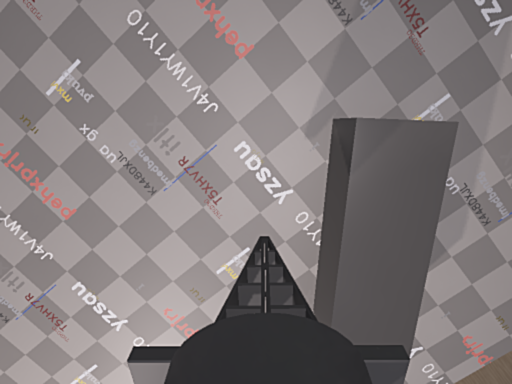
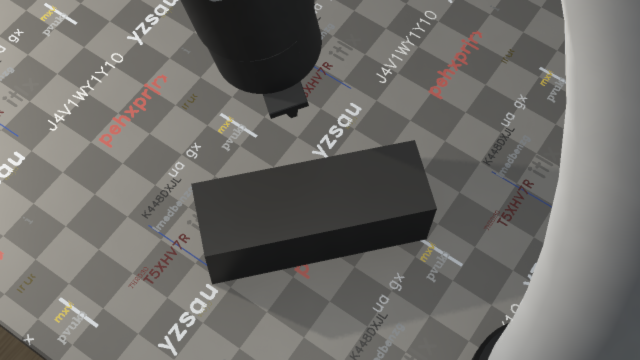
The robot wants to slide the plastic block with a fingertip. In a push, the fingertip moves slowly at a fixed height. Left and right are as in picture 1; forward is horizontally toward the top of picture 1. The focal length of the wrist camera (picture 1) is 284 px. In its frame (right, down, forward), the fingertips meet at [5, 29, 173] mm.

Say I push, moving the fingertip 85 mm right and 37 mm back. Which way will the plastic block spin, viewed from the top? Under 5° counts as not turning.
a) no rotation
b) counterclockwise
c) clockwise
b

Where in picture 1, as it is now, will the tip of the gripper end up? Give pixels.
[398, 295]

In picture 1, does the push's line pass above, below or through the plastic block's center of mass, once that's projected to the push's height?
Below it

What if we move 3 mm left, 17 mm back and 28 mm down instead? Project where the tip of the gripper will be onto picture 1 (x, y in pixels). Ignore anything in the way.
[259, 245]

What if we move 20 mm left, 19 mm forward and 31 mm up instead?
[223, 228]

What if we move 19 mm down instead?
[264, 227]

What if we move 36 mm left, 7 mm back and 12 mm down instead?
[208, 241]

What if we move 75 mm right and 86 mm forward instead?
[406, 89]

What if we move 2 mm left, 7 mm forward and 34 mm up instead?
[260, 253]
